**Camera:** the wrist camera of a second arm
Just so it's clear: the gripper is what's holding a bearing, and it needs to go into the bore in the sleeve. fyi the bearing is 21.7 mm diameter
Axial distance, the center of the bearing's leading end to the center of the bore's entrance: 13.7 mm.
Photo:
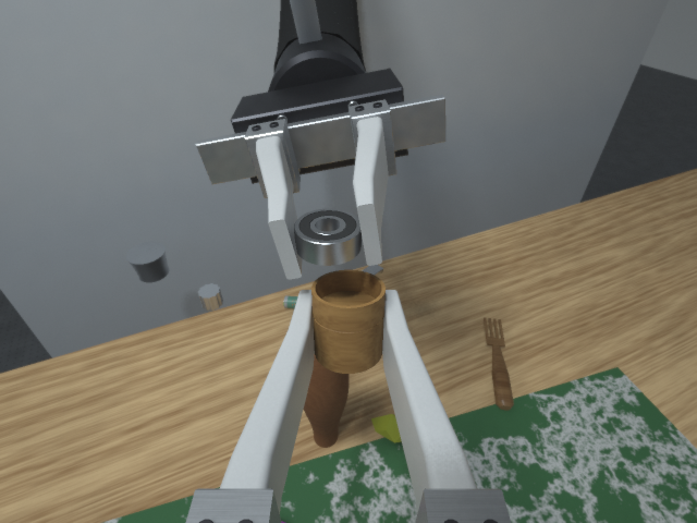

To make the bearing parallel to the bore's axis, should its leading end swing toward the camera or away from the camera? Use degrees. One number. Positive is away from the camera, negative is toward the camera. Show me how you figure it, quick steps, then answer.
If it were straight, the bearing would be seen about 65° from end-on
It's seen about 56° from end-on
Its back end leans 65 - 56 = 9° toward the camera, so its leading end points away from the camera
So: -9

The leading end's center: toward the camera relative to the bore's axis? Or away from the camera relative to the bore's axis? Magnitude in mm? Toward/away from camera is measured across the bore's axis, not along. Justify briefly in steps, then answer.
Leading end at [328, 246], bore at [348, 287]
Gap along the axis ≈ 13.7 mm
Pushed straight in, it lands at [329, 281]
Its miss has a component of 5.8 px away from the camera
Scale that way ≈ 1.48 px/mm
Offset = 5.8 / 1.48 = 3.9 mm
So: away, 3.9 mm

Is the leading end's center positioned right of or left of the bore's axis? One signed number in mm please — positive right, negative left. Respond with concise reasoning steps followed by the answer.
Leading end at [328, 246], bore at [348, 287]
Gap along the axis ≈ 13.7 mm
Pushed straight in, it lands at [329, 281]
Its miss has a component of 18.8 px left
Scale that way ≈ 2.92 px/mm
Offset = 18.8 / 2.92 = 6.4 mm
So: -6.4

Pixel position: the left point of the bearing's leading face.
[295, 246]

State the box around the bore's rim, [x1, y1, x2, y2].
[315, 271, 381, 305]

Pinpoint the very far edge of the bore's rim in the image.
[347, 271]

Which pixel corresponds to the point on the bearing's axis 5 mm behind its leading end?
[328, 233]

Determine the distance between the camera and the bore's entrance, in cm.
13.7 cm
